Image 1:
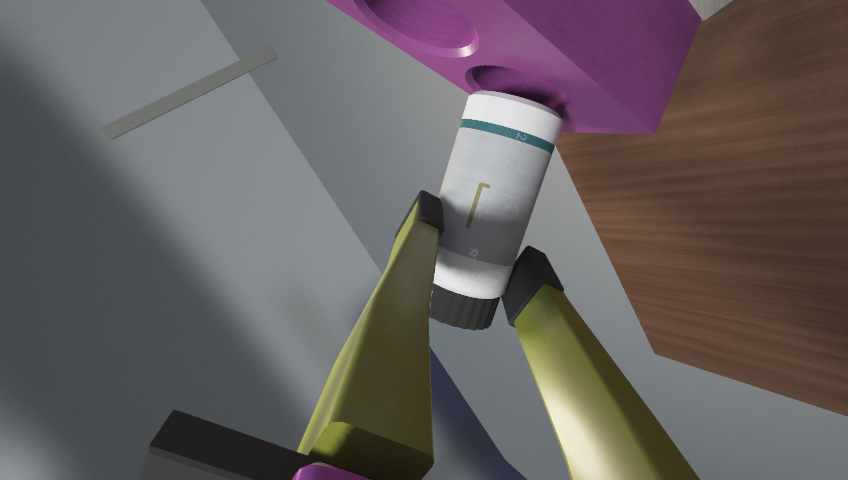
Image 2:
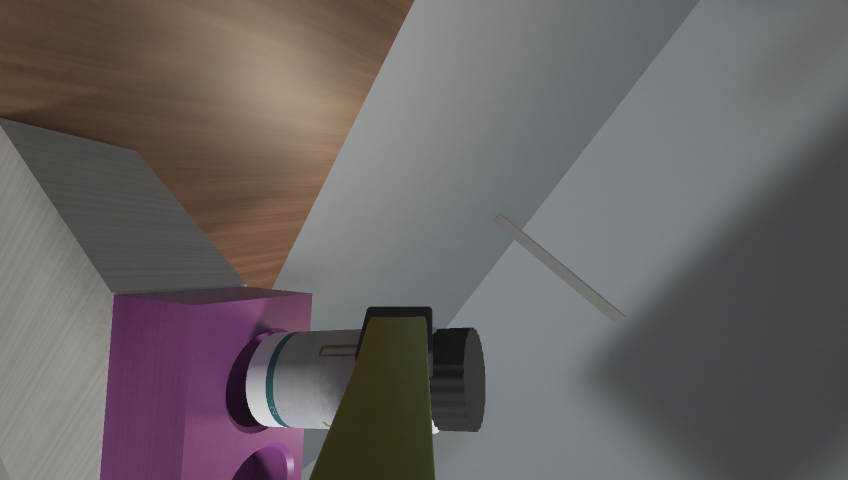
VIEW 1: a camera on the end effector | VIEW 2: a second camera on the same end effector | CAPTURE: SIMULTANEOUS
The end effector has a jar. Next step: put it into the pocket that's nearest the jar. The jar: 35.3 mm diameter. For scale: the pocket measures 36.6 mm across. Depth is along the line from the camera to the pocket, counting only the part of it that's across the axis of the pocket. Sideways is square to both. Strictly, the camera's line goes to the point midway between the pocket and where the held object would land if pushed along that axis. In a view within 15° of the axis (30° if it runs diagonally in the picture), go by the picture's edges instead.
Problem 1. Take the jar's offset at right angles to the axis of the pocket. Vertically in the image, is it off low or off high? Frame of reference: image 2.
High
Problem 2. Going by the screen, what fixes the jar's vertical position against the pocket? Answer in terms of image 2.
Bring it lower
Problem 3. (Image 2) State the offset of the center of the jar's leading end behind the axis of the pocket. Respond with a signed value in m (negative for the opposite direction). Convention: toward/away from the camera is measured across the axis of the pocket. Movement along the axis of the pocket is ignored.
-0.001
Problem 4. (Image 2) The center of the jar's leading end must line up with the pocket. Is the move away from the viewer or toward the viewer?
away
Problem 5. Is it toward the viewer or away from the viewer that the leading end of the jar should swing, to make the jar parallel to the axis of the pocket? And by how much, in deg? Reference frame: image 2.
away, 1°
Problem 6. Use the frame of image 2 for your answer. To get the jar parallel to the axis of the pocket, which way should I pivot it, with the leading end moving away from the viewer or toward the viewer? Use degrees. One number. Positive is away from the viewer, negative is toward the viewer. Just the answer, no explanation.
1
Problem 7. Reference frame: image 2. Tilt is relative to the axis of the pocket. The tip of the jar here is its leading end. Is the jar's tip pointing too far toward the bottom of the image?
Yes
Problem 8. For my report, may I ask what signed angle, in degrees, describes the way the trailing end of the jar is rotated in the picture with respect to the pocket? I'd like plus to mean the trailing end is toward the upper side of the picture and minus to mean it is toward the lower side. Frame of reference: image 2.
+9°
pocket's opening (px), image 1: (517, 94)
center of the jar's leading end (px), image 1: (516, 105)
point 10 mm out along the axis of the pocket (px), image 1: (507, 120)
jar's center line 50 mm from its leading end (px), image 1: (474, 235)
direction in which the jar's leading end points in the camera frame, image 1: [0.28, -0.94, -0.18]
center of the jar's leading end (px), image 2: (273, 377)
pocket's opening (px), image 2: (267, 379)
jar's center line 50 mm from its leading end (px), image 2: (389, 377)
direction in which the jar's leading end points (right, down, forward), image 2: [-0.95, 0.10, 0.31]
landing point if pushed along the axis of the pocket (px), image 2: (266, 376)
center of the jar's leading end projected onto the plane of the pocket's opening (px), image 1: (520, 95)
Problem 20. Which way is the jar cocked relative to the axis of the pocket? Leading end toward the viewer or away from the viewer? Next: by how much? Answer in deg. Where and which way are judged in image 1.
toward, 8°
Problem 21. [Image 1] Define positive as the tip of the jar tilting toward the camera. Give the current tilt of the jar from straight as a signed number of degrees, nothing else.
8
